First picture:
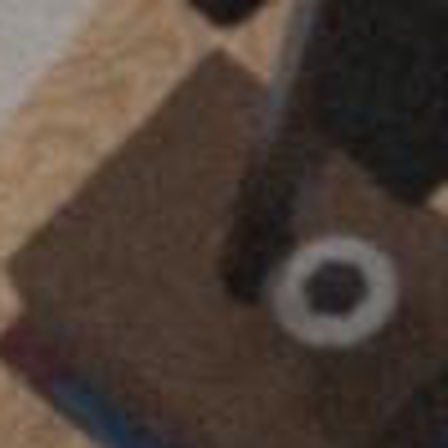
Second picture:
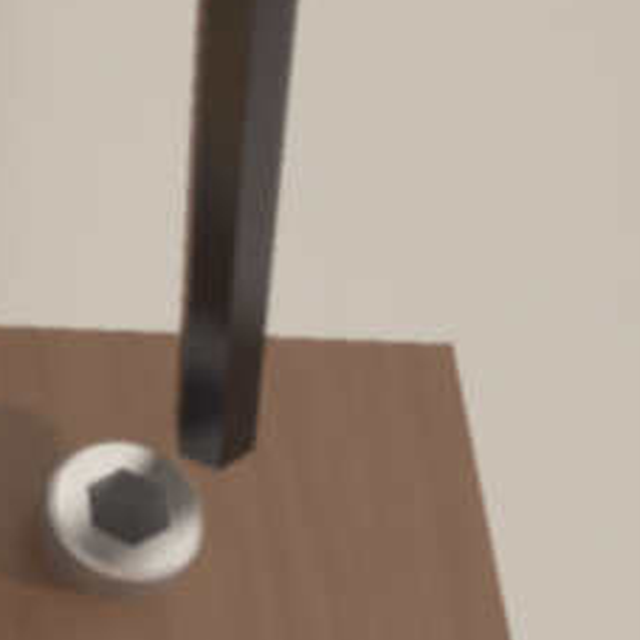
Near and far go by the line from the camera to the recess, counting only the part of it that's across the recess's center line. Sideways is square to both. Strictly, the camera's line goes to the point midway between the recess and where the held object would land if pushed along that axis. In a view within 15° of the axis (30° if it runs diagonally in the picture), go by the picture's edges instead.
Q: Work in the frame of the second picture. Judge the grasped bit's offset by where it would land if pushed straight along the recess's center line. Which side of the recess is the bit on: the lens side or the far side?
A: the far side

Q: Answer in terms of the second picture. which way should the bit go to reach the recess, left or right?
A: left

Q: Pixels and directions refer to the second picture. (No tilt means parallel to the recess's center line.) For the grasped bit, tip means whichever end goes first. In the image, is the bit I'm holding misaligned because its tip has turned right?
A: Yes

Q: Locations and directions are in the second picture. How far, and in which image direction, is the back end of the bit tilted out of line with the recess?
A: 14° to the left

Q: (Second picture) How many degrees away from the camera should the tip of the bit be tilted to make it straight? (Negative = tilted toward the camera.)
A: -8°
